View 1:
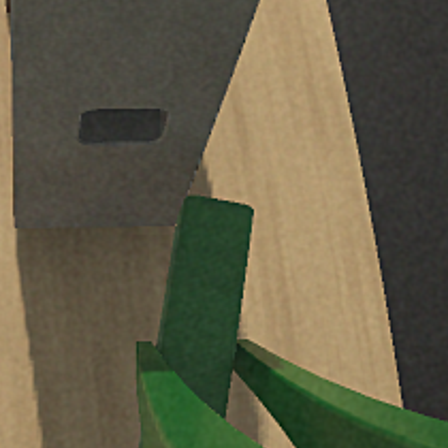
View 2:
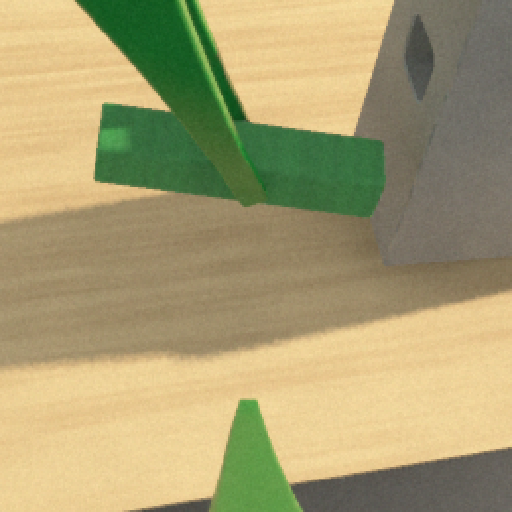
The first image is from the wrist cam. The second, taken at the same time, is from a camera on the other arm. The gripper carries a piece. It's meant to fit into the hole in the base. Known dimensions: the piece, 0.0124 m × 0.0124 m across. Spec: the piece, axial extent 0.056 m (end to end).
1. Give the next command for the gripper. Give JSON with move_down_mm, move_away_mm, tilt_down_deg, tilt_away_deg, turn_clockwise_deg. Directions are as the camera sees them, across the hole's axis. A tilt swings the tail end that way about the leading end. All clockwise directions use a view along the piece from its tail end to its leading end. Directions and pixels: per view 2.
{"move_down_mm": -23.7, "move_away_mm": -1.4, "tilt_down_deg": 11, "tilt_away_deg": -6, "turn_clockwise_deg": -1}

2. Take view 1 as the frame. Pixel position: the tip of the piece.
(215,212)

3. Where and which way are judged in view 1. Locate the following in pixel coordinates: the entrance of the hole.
(122,127)

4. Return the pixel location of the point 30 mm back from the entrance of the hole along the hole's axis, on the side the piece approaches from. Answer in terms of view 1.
(130,304)

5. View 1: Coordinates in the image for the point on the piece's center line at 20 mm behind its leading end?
(199,319)

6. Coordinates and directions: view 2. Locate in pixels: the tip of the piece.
(377,179)

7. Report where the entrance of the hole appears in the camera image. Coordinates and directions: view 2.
(417,58)

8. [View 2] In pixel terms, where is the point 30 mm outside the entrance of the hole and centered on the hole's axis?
(271,65)

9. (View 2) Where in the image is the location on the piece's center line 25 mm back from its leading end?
(254,162)

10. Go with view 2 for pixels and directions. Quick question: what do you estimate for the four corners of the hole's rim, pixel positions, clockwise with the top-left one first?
(416,7), (435,59), (418,108), (400,57)

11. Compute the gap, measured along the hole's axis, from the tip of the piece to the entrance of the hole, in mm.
9.3

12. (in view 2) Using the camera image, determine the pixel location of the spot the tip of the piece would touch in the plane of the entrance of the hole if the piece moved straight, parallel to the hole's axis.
(421,176)

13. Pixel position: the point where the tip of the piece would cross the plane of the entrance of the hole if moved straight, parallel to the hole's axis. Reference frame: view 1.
(211,163)

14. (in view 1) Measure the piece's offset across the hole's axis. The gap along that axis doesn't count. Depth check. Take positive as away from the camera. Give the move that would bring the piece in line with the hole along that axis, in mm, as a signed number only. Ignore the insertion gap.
-18.5

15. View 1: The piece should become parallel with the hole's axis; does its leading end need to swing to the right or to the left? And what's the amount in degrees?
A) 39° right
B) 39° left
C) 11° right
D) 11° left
D

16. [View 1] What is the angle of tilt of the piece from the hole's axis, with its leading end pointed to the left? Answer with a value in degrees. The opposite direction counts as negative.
-11

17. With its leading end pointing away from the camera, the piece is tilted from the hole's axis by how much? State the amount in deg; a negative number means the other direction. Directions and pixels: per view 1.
4

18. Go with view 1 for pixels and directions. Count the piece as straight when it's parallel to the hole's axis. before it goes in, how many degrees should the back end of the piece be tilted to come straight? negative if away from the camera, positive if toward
-4°
